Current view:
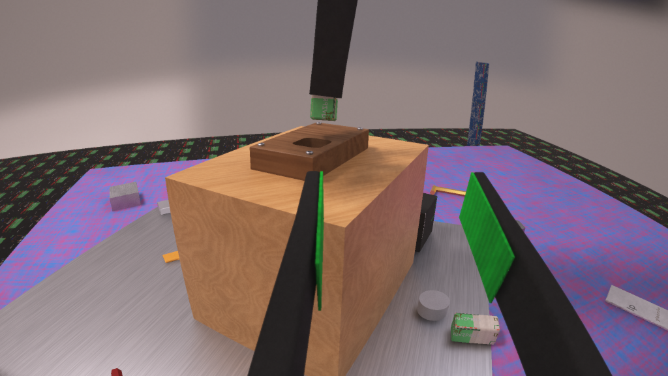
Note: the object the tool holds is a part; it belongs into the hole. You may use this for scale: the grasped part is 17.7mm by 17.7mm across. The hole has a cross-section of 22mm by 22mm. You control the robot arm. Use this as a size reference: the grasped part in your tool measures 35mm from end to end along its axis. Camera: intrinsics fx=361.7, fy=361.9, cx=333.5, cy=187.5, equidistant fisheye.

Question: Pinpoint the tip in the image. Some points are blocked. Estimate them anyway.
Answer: (323, 119)
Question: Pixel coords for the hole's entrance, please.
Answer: (312, 142)
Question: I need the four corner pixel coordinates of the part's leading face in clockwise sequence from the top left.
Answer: (311, 118), (334, 119), (335, 121), (313, 119)
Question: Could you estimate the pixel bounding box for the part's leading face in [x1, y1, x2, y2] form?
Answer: [311, 118, 335, 121]
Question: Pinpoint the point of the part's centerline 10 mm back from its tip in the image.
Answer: (324, 105)
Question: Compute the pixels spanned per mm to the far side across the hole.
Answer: 0.4
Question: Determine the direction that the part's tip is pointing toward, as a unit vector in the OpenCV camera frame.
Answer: [-0.06, 0.99, 0.14]
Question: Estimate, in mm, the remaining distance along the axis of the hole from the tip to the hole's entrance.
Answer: 13.6 mm
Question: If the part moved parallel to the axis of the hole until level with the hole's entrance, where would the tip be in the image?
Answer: (323, 138)
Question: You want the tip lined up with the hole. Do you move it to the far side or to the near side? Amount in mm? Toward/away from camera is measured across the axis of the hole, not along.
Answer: Can't tell exactly from this view: somewhere between 18.0 mm to the near side and 6.0 mm to the near side. A closer look or another angle would help.
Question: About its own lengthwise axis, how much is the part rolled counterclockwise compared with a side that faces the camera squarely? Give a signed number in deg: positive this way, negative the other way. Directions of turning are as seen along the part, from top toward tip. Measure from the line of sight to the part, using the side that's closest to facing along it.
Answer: -3
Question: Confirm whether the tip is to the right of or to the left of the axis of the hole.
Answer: Right
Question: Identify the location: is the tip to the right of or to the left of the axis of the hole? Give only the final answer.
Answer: Right
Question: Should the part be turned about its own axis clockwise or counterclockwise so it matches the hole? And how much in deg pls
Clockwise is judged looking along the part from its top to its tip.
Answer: 25° clockwise
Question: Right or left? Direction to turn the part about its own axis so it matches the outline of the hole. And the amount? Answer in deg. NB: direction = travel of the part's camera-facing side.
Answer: 25° left
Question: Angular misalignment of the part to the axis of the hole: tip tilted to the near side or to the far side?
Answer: Near side
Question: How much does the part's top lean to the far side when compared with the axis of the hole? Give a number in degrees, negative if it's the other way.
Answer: 14
